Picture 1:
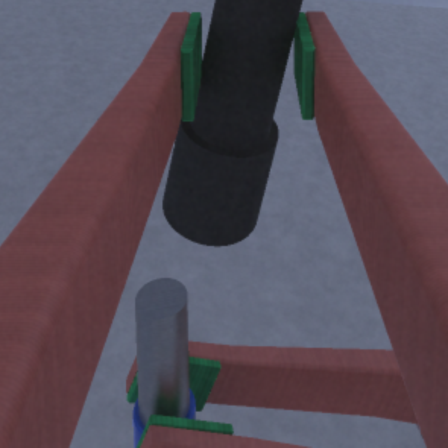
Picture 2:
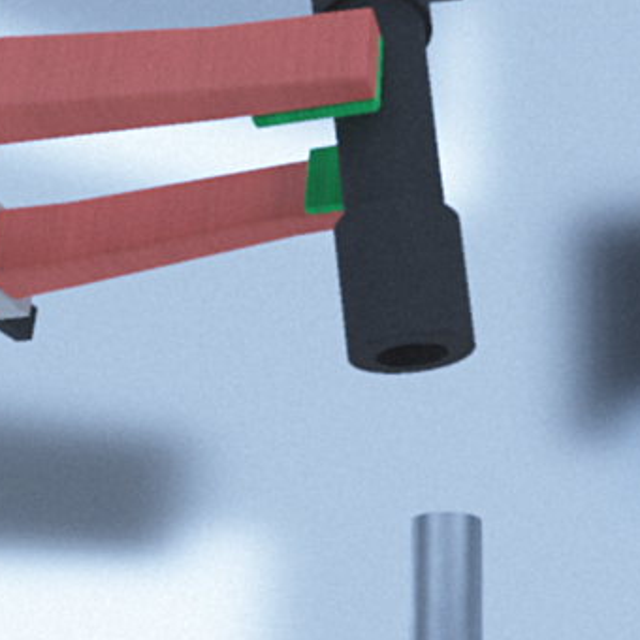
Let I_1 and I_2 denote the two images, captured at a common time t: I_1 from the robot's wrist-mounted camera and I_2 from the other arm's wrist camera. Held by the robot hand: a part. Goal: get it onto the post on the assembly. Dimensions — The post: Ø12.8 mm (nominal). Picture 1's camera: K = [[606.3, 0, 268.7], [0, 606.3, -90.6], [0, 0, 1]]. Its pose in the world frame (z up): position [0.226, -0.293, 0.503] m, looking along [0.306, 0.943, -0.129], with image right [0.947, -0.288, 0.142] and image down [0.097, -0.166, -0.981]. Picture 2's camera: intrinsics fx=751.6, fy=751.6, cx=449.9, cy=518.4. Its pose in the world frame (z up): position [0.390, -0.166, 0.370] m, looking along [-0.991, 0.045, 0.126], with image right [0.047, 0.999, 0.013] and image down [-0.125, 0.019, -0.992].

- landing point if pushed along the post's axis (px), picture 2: [409, 502]
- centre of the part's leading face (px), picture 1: [210, 208]
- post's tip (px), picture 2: [446, 521]
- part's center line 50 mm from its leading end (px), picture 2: [380, 85]
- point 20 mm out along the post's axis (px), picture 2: [447, 418]
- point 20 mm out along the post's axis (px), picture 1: [159, 225]
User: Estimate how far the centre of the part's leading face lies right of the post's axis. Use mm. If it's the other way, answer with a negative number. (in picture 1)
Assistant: 12.0
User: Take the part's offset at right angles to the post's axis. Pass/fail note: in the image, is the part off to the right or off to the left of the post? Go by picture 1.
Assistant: Off to the right
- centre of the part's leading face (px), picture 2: [412, 355]
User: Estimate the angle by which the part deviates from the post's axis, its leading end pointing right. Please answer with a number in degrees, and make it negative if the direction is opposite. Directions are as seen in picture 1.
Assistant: -11.3
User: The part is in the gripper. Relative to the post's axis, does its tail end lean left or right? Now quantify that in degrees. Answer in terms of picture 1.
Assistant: right, 11.3 deg
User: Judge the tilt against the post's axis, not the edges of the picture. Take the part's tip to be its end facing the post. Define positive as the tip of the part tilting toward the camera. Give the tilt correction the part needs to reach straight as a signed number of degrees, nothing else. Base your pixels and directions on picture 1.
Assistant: 6.3
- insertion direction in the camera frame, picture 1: [-0.01, 0.99, 0.17]
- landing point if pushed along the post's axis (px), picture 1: [211, 308]
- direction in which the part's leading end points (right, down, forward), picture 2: [0.12, 0.99, -0.08]
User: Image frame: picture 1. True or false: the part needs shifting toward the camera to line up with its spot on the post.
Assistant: False
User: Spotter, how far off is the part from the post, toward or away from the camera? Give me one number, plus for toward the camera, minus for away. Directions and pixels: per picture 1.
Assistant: +5.0 mm
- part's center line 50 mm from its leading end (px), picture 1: [255, 15]
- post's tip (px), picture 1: [161, 297]
